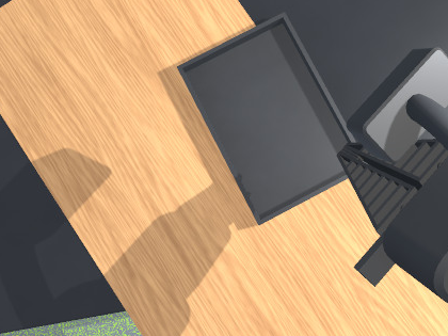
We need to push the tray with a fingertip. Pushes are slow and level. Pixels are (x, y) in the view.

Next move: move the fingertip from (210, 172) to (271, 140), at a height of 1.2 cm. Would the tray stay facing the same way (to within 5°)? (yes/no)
no

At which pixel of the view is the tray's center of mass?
(271, 118)

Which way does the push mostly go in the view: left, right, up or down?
right
